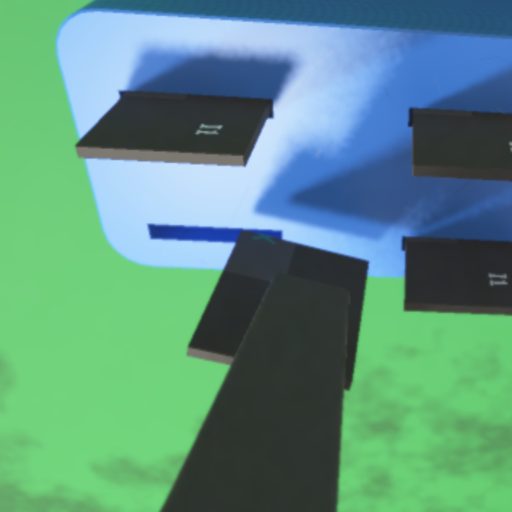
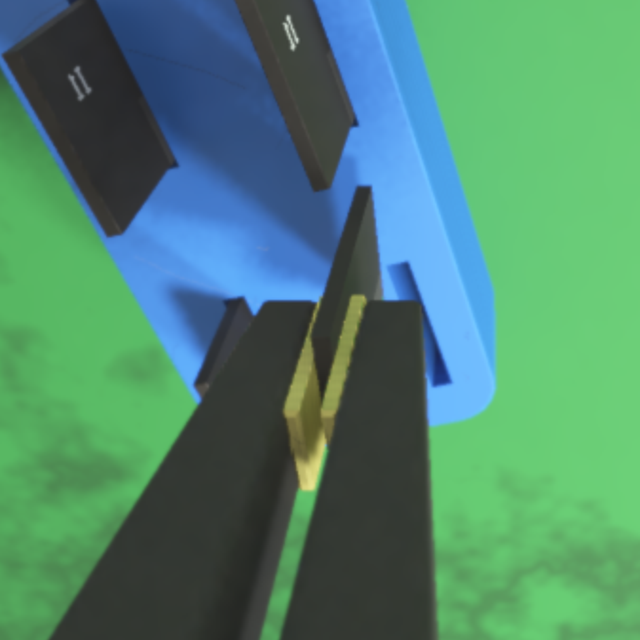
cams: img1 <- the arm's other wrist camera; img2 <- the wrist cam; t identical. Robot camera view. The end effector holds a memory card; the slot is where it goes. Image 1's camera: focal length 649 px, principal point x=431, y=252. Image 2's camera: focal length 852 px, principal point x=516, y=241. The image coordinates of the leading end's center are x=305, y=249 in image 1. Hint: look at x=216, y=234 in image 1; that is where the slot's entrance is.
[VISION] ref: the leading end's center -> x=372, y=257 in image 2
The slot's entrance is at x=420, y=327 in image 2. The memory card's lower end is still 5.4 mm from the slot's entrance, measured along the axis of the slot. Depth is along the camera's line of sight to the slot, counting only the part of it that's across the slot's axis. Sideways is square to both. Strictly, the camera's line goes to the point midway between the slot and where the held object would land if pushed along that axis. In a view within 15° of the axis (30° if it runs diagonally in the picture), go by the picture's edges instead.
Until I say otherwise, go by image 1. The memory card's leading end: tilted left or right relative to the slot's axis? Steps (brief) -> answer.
Leading end at x=305, y=249
10 mm back along its center line: x=296, y=280
If it were straight, that would be at x=297, y=282
The difference has a component of 1.7 px left
At about 5.83 px/mm, that's 1.7 / 5.83 = 0.3 mm
Its rear end leans asin(0.3 / 10) = 2° that way, so its leading end points right
=> right
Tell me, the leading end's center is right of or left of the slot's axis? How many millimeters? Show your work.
Leading end at x=305, y=249, slot at x=216, y=234
Gap along the axis ≈ 5.4 mm
Pushed straight in, it lands at x=309, y=232
Its miss has a component of 87.9 px right
Scale that way ≈ 5.34 px/mm
Offset = 87.9 / 5.34 = 16.5 mm
=> right, 16.5 mm
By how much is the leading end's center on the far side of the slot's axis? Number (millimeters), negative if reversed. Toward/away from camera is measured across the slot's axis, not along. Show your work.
Image 1: leading end at x=305, y=249, slot at x=216, y=234
Image 2: leading end at x=372, y=257, slot at x=420, y=327
Let g be the gap along the axis, d the offset away from image 1's camera, and s the offset to the right in image 1
s ≈ 16.4 mm
In image 1 it looks -3.9 mm out along the axis: 0.61 g + 0.79 d - 0.08 s = -3.9
In image 2 it looks -8.0 mm across the axis (right is positive): 1.0 d - 0.04 s = -8.0
Solving: g = 5.3 mm, d = -7.3 mm
=> -7.3
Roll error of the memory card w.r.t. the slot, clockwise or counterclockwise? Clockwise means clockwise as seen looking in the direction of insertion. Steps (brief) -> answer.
Across its leading end, its midline runs from x=241, y=232 to x=368, y=264
Matched to the slot, that would run from x=240, y=245 to x=370, y=252
So it's rolled about 13° clockwise
=> clockwise
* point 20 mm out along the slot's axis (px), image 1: x=186, y=300
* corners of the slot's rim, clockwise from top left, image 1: x=146, y=223, x=282, y=230, x=283, y=245, x=150, y=239
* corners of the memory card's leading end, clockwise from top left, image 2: x=356, y=184, x=372, y=184, x=387, y=321, x=373, y=321
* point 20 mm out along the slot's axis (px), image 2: x=410, y=415
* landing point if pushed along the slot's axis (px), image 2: x=377, y=237
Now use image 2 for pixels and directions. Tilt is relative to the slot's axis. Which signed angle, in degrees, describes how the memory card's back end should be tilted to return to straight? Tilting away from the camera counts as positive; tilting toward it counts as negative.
-2°
